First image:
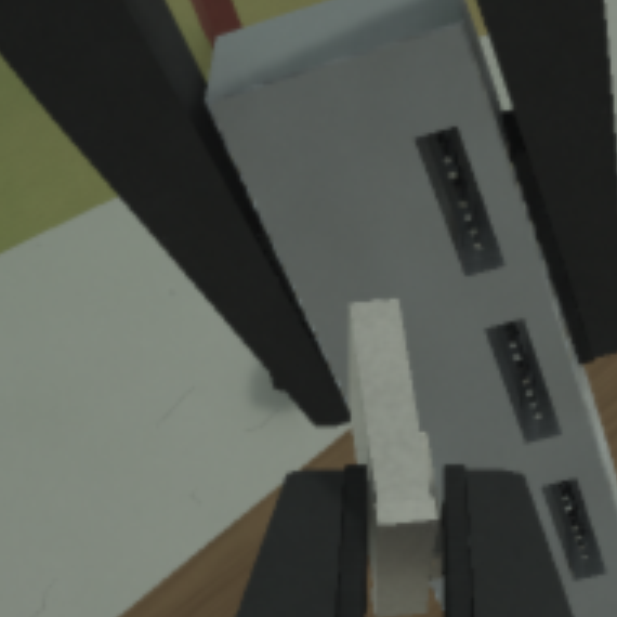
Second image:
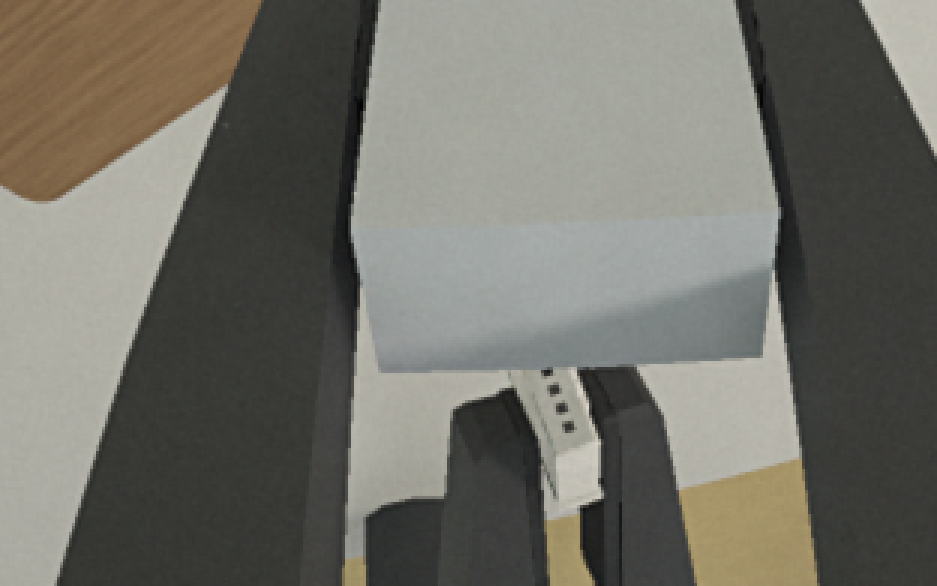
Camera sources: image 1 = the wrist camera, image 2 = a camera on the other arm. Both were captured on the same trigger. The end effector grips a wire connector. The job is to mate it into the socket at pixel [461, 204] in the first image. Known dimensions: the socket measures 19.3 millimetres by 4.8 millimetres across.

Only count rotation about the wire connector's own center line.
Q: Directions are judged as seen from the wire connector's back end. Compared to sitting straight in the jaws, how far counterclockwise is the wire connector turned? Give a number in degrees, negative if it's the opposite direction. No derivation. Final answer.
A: -2

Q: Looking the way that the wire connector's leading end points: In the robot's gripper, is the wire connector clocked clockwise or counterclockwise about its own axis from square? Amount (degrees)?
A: clockwise, 2 degrees
